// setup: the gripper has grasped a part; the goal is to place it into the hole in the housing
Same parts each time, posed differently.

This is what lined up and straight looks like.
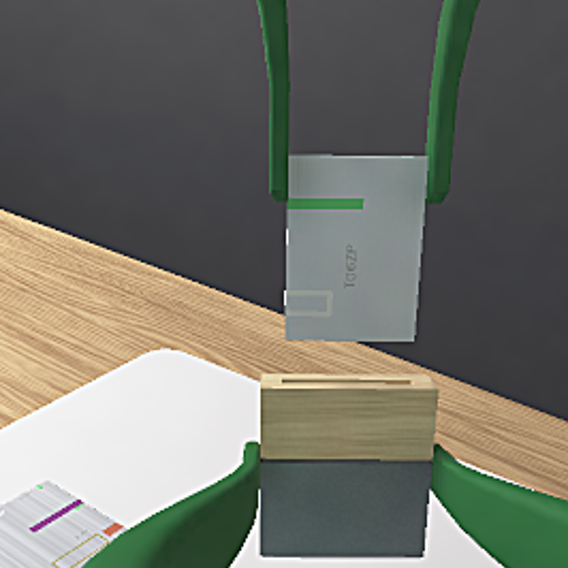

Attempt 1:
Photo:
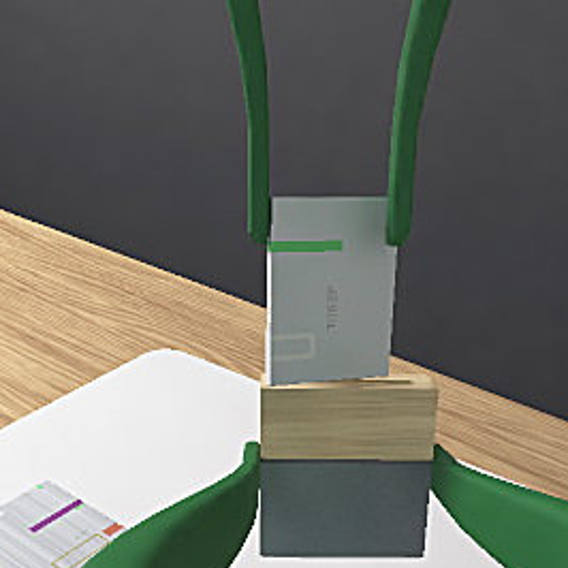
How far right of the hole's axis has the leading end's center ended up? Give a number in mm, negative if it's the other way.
-3
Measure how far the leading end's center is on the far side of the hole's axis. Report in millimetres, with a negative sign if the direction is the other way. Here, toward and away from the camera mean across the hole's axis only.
-4
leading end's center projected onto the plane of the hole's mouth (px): (328, 385)

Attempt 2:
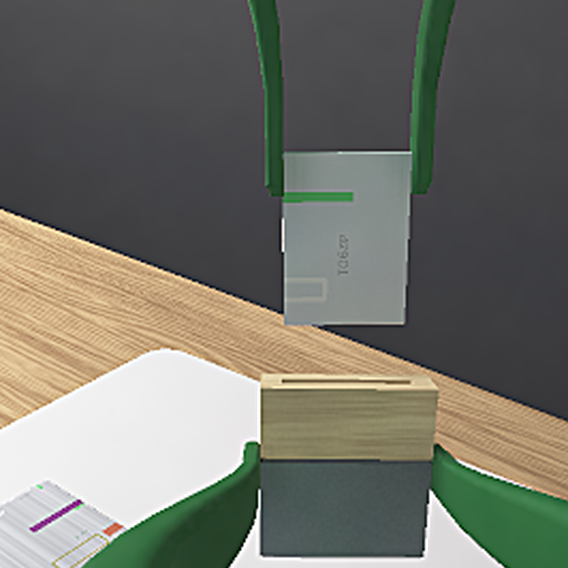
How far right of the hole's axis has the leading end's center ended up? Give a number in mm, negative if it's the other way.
-1
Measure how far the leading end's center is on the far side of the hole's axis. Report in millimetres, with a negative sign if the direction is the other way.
12
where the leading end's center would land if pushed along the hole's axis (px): (341, 367)

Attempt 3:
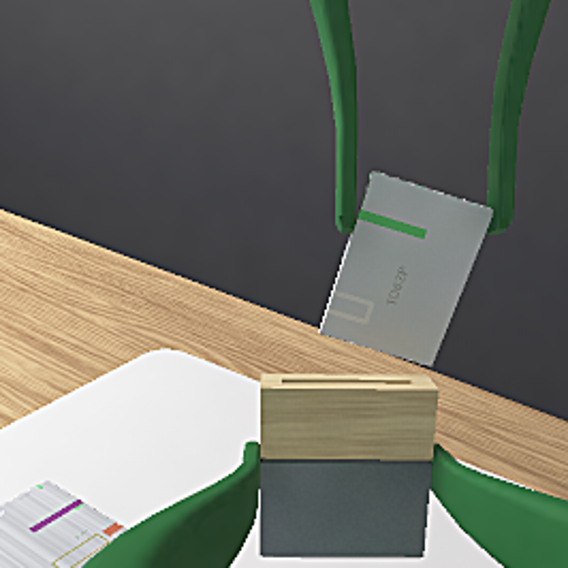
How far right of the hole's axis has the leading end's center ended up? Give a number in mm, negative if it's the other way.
5
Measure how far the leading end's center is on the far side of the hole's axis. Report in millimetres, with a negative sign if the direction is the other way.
13
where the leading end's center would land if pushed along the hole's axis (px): (374, 367)

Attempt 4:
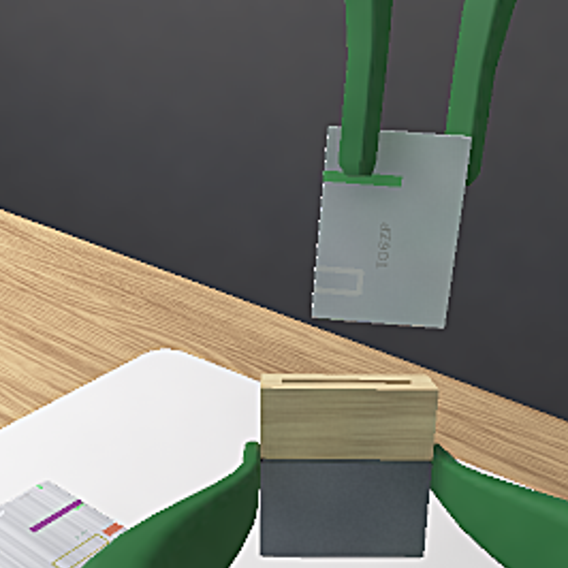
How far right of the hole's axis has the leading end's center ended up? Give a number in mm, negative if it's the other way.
5
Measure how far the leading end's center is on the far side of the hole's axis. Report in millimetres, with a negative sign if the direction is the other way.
-2
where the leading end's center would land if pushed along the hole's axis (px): (373, 385)

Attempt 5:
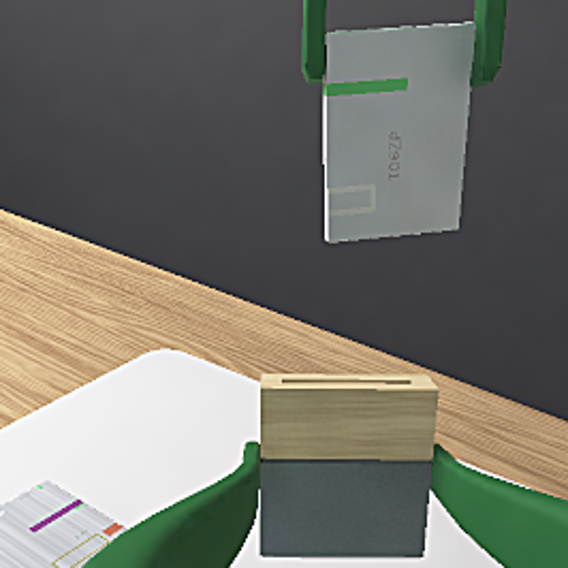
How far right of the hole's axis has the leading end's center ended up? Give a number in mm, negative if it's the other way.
7
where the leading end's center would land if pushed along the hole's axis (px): (382, 382)

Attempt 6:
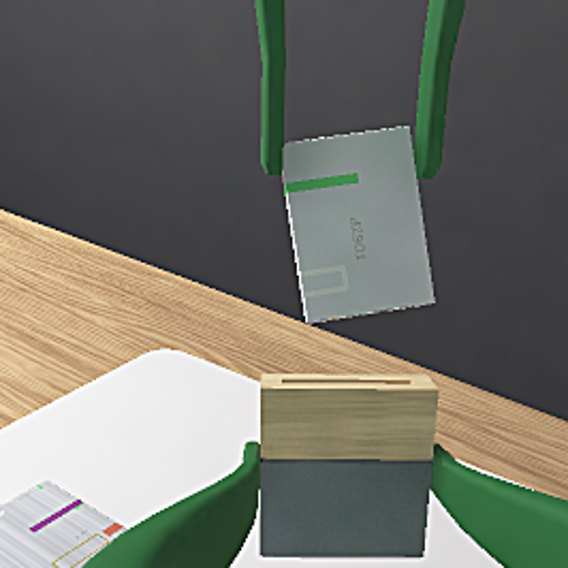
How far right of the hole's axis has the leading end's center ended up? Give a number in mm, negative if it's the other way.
4
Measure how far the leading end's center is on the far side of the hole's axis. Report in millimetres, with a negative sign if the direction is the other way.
1
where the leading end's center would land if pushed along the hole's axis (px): (366, 381)
